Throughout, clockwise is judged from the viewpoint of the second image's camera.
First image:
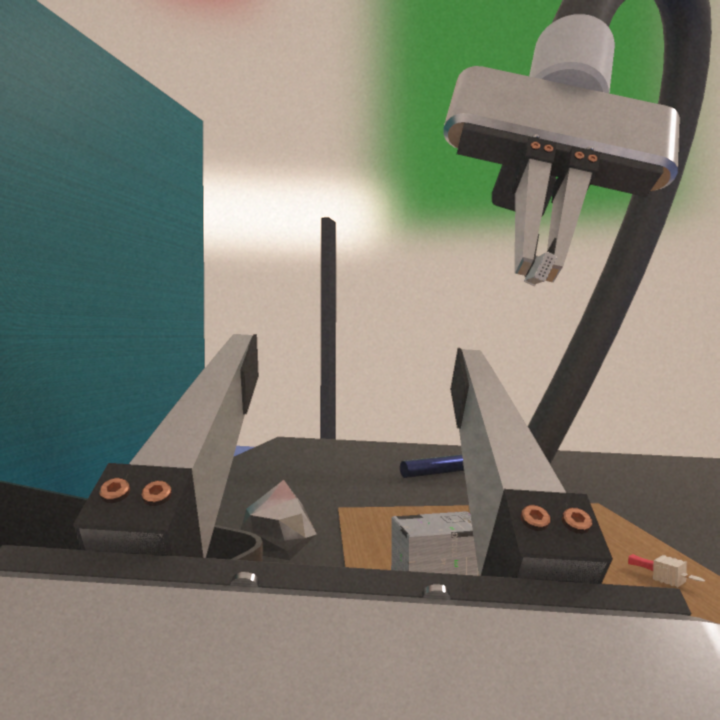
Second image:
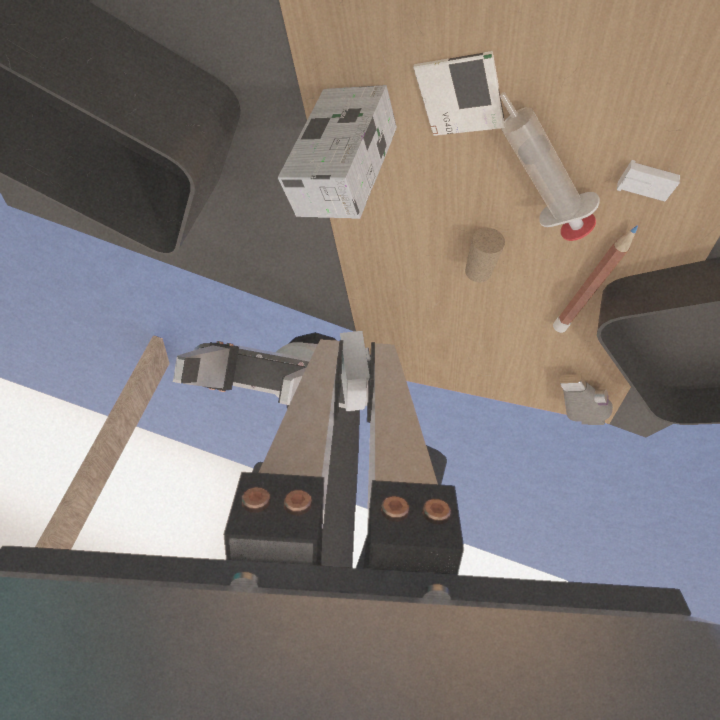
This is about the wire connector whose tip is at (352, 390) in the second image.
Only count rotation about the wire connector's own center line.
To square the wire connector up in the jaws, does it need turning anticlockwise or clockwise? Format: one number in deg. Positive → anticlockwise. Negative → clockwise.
-11
